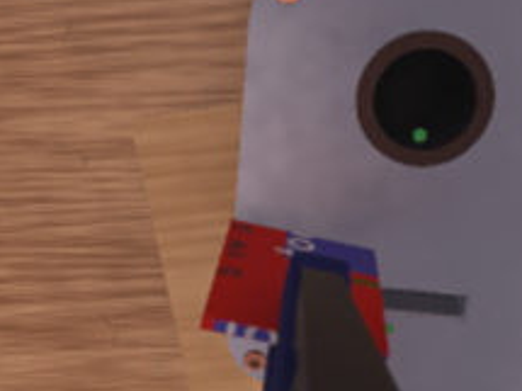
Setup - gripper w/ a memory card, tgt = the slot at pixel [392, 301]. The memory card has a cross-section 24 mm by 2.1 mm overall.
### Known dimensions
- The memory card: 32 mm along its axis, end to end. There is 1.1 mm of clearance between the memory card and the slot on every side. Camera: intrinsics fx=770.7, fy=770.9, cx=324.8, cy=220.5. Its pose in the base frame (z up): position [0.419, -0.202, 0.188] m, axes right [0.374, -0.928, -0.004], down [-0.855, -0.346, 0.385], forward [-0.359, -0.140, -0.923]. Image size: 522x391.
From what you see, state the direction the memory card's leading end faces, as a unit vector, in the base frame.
[-0.01, 0.00, -1.00]

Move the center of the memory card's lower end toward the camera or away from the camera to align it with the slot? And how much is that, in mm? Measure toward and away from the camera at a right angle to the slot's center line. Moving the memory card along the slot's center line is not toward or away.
Away, 15 mm

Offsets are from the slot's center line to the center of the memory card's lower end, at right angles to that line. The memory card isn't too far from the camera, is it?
No, it isn't.

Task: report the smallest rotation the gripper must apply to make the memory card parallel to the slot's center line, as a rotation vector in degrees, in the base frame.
[0, 0, 0]

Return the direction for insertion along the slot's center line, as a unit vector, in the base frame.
[0.00, 0.00, -1.00]

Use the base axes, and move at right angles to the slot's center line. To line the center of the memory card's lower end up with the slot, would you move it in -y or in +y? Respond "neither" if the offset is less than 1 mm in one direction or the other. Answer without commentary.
-y

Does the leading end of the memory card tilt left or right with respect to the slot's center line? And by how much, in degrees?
0°

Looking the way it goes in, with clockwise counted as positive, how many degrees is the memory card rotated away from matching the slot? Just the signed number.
+7

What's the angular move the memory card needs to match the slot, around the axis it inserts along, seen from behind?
7 degrees counterclockwise
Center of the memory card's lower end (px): [302, 239]
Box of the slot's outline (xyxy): [317, 282, 467, 318]
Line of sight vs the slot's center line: 29°
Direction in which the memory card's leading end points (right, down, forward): [0.00, -0.38, 0.93]
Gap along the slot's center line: 5 mm
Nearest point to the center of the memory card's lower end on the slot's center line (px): [394, 315]
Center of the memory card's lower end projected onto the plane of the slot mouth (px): [303, 227]
